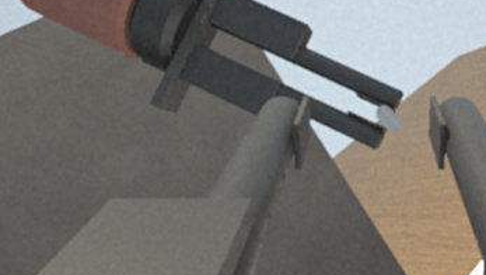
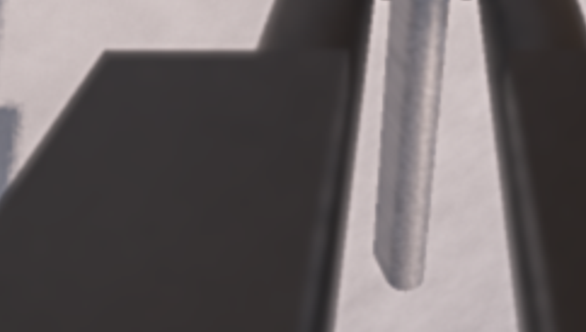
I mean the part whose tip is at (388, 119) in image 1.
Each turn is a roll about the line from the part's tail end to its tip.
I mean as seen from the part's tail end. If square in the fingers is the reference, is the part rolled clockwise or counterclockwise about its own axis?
counterclockwise
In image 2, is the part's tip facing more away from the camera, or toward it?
away
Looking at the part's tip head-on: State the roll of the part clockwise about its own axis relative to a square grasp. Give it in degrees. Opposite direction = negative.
23
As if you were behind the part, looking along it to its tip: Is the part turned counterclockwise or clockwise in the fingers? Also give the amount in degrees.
counterclockwise, 23°
